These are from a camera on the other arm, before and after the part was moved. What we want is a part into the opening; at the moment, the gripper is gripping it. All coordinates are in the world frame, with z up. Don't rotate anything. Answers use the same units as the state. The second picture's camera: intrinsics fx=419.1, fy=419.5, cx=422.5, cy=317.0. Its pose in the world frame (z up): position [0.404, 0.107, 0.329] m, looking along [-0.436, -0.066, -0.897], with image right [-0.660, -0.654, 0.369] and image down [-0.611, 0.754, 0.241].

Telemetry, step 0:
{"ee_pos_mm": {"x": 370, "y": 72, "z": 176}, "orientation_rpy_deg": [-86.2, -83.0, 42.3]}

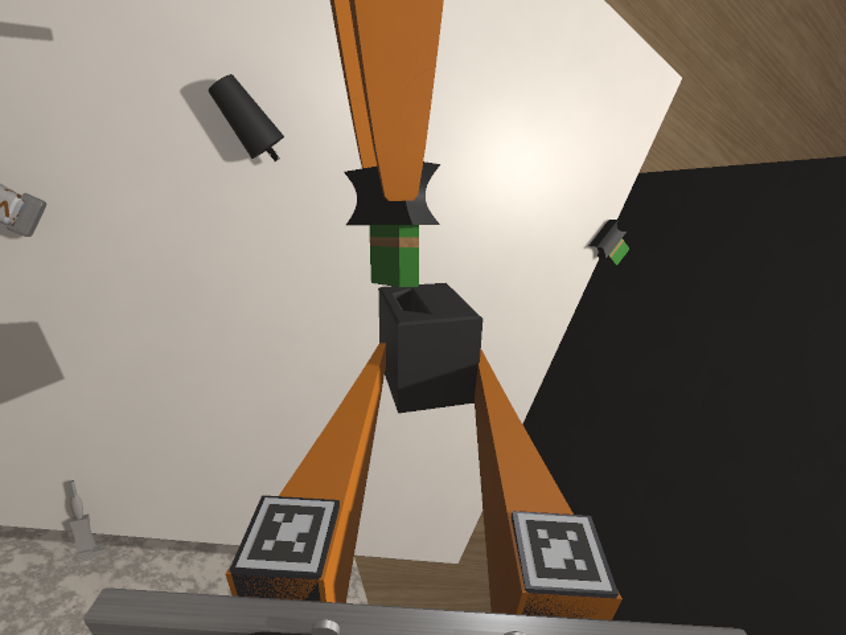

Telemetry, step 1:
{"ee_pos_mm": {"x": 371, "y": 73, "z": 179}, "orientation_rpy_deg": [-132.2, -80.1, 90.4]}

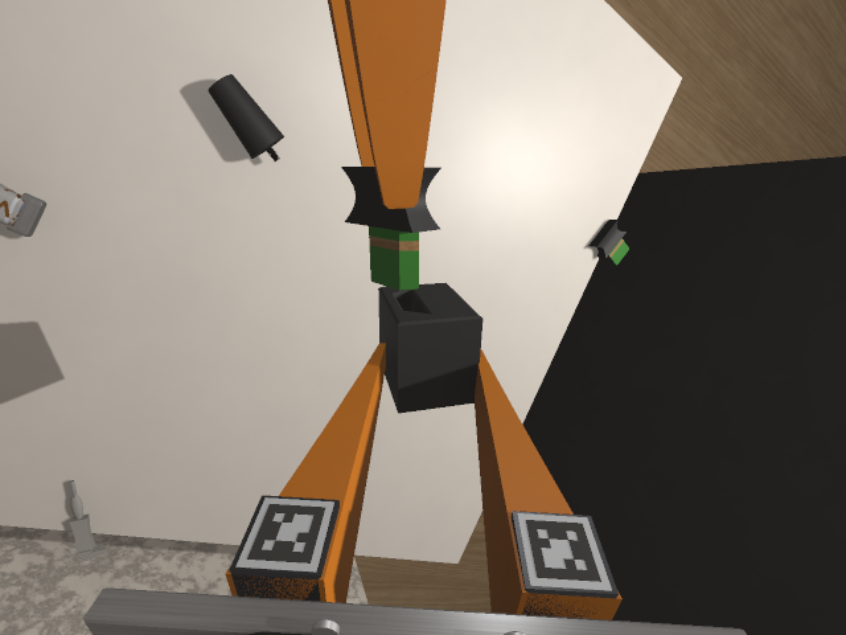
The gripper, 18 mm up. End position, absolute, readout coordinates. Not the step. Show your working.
Now at {"x": 371, "y": 73, "z": 179}
Move by {"x": 0, "y": 0, "z": 18}
x: 371 + 0 = 371
y: 73 + 0 = 73
z: 179 + 18 = 197
Answer: {"x": 371, "y": 73, "z": 197}
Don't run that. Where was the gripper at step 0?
{"x": 370, "y": 72, "z": 176}
